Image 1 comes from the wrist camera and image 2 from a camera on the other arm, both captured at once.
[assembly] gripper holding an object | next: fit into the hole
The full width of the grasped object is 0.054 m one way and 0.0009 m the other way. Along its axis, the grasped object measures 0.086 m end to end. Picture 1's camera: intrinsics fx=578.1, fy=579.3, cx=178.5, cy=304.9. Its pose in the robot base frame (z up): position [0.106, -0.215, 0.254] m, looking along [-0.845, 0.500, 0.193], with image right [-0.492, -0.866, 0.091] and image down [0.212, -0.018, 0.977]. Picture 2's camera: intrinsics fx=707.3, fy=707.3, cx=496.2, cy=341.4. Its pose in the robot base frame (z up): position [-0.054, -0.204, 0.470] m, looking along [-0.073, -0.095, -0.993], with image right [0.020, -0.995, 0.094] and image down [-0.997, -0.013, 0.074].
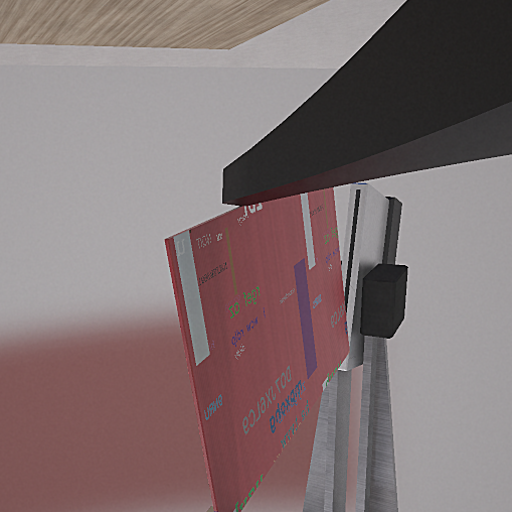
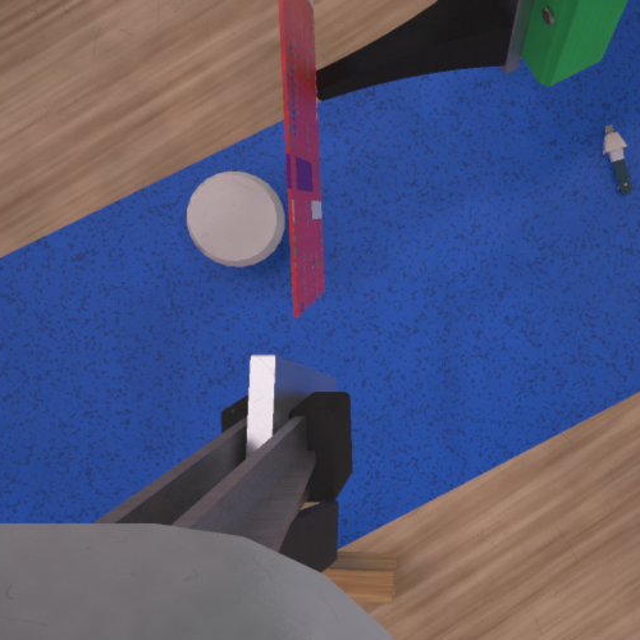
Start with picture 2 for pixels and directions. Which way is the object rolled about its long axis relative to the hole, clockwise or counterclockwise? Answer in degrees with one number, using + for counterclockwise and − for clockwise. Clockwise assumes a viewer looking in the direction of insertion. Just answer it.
+7
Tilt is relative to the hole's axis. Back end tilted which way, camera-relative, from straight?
Toward the camera.
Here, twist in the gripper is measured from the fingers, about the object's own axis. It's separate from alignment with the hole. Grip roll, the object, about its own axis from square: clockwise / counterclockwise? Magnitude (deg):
Counterclockwise, 1°
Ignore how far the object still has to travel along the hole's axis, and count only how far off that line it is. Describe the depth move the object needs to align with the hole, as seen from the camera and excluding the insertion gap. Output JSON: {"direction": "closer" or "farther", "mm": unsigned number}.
{"direction": "closer", "mm": 3.0}
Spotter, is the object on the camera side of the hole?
No
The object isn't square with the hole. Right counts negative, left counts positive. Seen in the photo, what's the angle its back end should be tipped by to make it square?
-4°
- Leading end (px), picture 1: [339, 263]
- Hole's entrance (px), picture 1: [348, 277]
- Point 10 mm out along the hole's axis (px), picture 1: [340, 276]
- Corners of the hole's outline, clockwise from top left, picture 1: [356, 192], [360, 192], [341, 360], [337, 360]
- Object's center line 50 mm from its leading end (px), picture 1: [275, 324]
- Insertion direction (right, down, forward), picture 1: [0.50, -0.01, 0.87]
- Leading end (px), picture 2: [311, 302]
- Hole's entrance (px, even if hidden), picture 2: [300, 367]
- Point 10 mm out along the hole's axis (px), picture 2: [301, 329]
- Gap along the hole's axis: 17.6 mm
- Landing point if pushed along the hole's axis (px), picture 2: [309, 368]
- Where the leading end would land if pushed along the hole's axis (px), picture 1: [354, 266]
